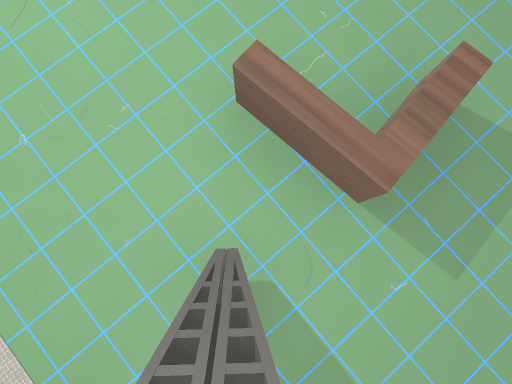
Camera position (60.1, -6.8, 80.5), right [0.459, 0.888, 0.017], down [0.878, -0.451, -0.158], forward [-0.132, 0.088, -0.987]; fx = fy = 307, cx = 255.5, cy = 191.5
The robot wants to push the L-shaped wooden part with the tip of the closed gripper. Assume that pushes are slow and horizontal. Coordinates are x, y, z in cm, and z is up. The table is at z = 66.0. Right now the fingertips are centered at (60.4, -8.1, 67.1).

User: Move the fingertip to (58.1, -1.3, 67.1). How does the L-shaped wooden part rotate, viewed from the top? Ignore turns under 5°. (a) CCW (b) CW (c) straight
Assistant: c

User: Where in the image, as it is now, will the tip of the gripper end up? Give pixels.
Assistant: (338, 145)
